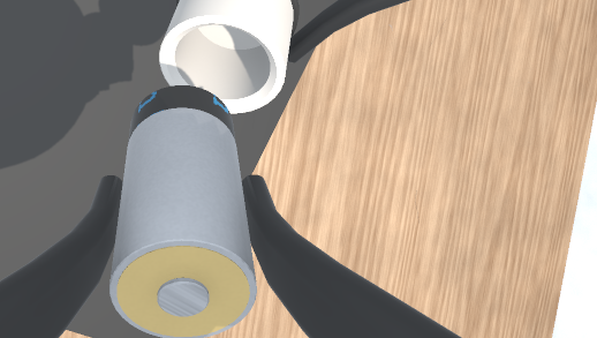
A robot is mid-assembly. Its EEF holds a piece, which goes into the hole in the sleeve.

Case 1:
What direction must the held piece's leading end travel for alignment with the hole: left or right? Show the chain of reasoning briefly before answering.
Leading end at (181, 128), hole at (220, 68)
Gap along the axis ≈ 24.9 mm
Pushed straight in, it lands at (201, 65)
Its miss has a component of 19.0 px left
Scale that way ≈ 3.52 px/mm
Offset = 19.0 / 3.52 = 5.4 mm
=> Right
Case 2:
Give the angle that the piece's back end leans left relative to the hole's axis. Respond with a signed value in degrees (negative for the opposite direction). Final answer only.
-11
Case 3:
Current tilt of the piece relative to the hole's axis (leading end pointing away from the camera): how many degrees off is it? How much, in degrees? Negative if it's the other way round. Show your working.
If it were straight, the piece would be seen about 49° from end-on
It's seen about 35° from end-on
Its back end leans 49 - 35 = 14° towards the camera, so its leading end points away from the camera
=> +14
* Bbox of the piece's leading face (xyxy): [130, 84, 232, 168]
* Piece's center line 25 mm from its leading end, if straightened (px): (155, 209)
